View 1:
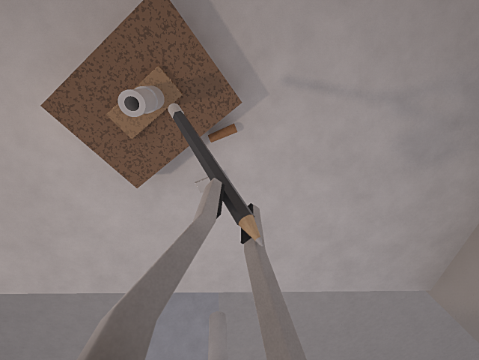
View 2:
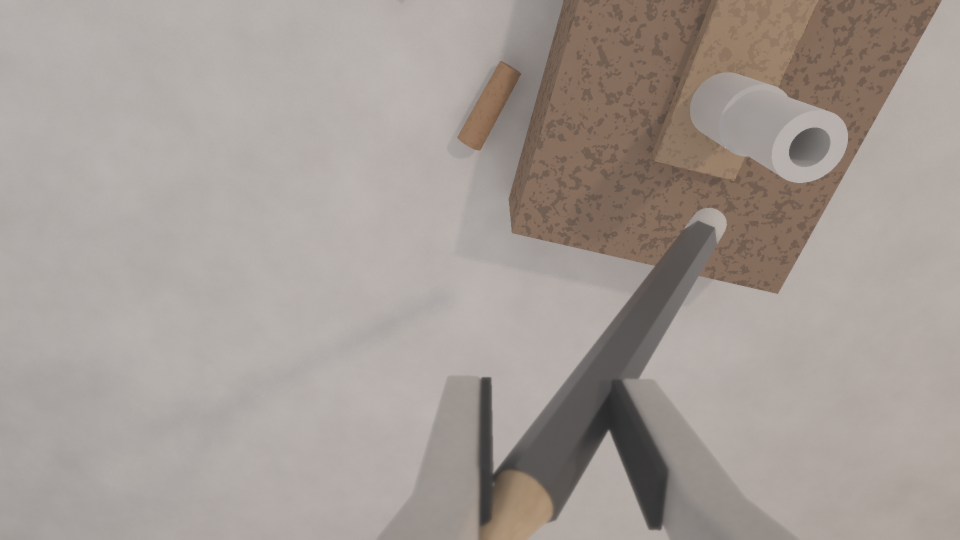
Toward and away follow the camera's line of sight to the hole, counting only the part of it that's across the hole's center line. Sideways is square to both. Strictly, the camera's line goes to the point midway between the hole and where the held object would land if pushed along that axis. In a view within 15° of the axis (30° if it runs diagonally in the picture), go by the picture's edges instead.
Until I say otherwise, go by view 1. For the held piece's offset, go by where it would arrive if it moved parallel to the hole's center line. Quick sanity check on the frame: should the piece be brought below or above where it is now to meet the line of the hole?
Above
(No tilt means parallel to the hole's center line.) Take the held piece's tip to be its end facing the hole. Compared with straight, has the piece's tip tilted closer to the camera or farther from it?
Farther from the camera.
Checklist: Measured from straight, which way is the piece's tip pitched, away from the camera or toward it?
The tip is pitched 15.5° away from the camera.
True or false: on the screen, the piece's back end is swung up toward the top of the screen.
False
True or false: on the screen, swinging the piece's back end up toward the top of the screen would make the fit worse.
False
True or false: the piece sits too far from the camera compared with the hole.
False
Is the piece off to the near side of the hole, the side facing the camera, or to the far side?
near
